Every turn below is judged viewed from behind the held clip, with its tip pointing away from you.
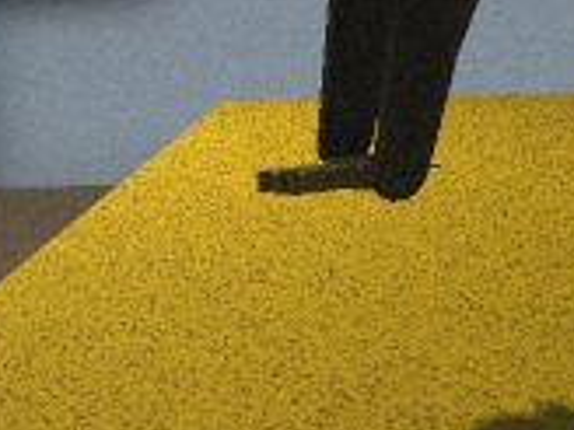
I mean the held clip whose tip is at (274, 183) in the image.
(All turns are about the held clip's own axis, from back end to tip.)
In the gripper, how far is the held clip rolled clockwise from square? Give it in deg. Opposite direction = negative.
+18.7
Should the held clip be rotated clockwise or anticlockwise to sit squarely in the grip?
Anticlockwise
